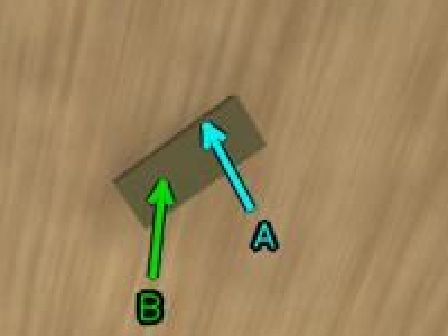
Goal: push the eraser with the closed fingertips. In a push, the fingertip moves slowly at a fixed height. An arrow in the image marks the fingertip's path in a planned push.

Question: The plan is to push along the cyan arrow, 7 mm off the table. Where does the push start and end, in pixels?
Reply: From [250, 207] to [206, 125]

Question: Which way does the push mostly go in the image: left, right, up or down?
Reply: up

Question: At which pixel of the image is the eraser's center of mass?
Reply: [187, 163]

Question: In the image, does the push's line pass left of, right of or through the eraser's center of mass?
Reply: Right of it

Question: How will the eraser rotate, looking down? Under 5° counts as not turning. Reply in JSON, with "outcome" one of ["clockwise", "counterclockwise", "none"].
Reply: {"outcome": "counterclockwise"}
